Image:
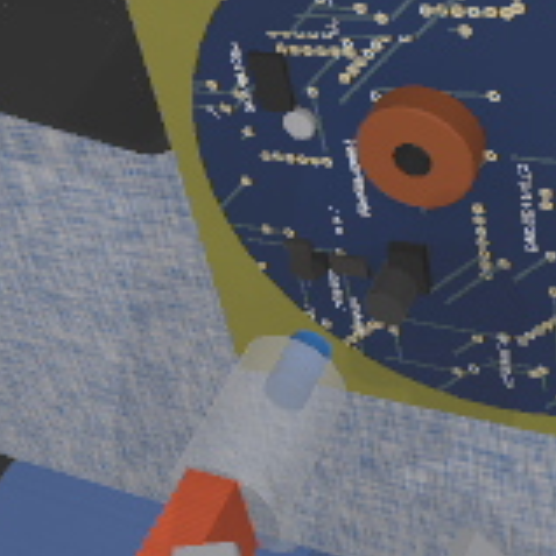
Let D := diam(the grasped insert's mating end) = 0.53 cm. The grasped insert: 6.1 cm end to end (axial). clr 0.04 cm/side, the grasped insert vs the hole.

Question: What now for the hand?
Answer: It's lined up and straight, so push it straight in.
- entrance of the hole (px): (412, 160)
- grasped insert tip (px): (311, 345)
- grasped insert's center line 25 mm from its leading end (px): (217, 516)
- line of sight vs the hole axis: 42.3°
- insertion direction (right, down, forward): [0.44, -0.56, 0.71]
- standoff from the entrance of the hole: 38 mm
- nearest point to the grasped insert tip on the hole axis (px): (310, 344)
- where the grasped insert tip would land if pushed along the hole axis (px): (412, 161)
